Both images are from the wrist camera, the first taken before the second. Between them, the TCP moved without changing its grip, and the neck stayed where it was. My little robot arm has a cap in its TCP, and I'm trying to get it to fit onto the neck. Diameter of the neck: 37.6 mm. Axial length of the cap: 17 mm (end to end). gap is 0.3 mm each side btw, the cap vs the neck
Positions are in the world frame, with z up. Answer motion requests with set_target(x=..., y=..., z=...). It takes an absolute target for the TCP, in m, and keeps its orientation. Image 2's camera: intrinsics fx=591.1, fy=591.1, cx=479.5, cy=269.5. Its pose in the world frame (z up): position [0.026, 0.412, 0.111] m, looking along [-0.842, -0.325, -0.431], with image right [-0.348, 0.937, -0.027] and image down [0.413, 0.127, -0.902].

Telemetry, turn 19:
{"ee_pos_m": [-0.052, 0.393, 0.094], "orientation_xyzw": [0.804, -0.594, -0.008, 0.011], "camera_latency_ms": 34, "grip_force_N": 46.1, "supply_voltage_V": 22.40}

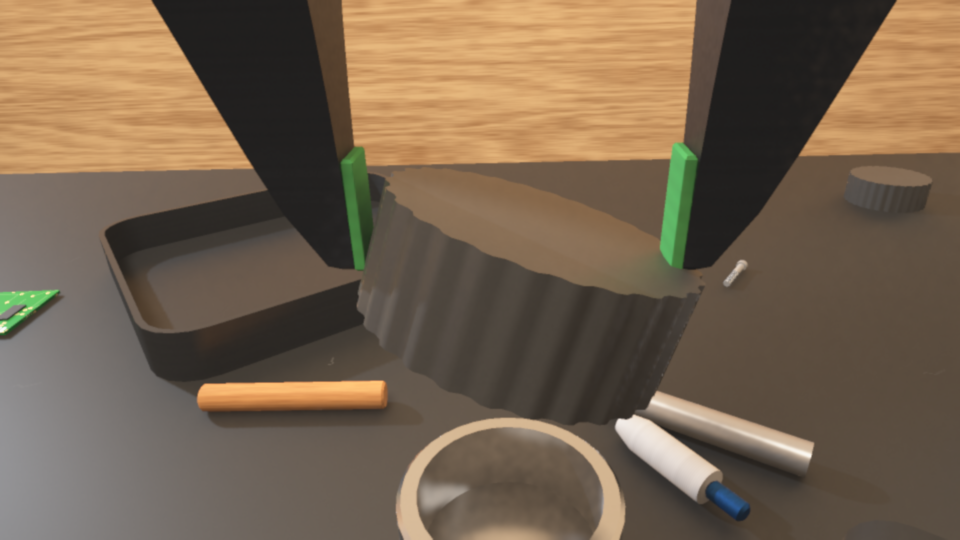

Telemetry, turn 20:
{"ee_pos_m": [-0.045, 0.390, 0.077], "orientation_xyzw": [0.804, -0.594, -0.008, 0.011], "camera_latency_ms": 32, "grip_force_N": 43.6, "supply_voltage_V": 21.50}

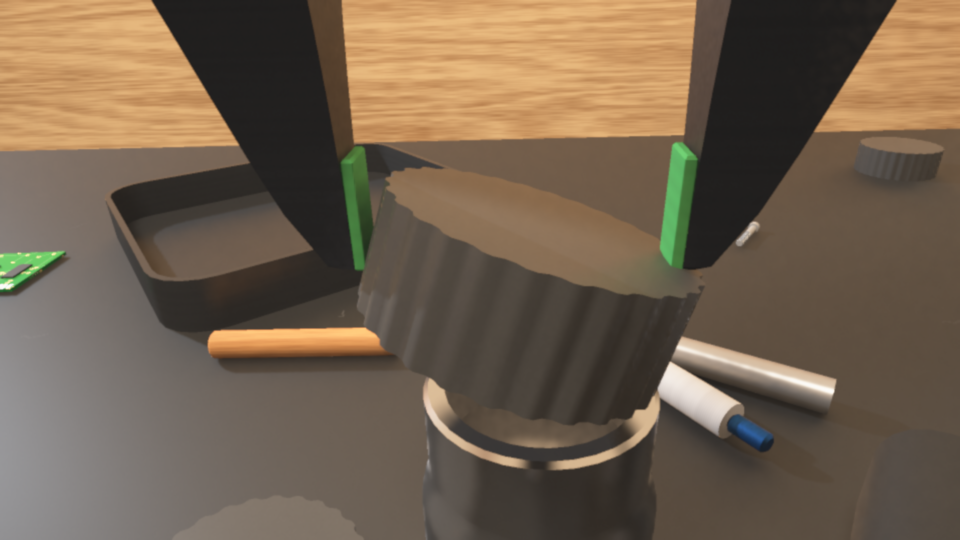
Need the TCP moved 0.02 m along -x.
set_target(x=-0.065, y=0.390, z=0.077)
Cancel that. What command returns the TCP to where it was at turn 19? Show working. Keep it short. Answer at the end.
Now at [-0.045, 0.390, 0.077]
Move by [-0.007, 0.003, 0.017]
x: -0.045 - 0.007 = -0.052
y: 0.390 + 0.003 = 0.393
z: 0.077 + 0.017 = 0.094
Answer: set_target(x=-0.052, y=0.393, z=0.094)
